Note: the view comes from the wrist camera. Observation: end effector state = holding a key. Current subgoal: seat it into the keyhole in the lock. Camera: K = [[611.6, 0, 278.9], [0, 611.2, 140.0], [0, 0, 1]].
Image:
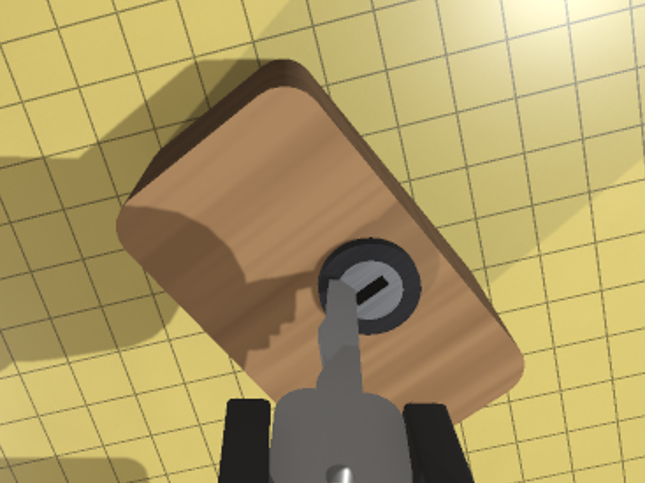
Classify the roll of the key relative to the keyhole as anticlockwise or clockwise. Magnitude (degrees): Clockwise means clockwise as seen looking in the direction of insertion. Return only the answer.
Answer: clockwise, 41 deg

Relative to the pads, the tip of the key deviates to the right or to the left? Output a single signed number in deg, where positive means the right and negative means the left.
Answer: 4

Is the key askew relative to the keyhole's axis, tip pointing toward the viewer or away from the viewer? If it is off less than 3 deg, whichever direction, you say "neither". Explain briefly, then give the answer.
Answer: Tip at (335, 285)
30 mm back along its center line: (337, 392)
If it were straight, that would be at (351, 379)
The difference has a component of 10.9 px away from the viewer
At about 5.18 px/mm, that's 10.9 / 5.18 = 2.1 mm
Its tail end leans asin(2.1 / 30) = 4° that way, so its tip points toward the viewer
Final answer: toward

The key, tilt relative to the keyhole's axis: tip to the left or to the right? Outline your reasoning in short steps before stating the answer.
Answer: Tip at (335, 285)
30 mm back along its center line: (337, 392)
If it were straight, that would be at (351, 379)
The difference has a component of 17.0 px to the left
At about 6.12 px/mm, that's 17.0 / 6.12 = 2.8 mm
Its tail end leans asin(2.8 / 30) = 5° that way, so its tip points to the right
Final answer: right

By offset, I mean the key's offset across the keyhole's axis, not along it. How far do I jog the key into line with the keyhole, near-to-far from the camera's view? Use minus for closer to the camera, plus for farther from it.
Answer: +4.1 mm

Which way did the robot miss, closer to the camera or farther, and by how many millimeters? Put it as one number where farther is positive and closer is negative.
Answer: -4.1 mm

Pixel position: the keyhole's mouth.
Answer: (370, 290)

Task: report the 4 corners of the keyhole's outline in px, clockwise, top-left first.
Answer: (350, 296), (381, 274), (389, 284), (358, 306)

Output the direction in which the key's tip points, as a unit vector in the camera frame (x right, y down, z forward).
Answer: [0.07, -0.37, 0.93]

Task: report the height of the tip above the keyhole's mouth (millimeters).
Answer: 1.8 mm

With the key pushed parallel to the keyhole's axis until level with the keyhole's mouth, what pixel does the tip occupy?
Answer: (334, 280)
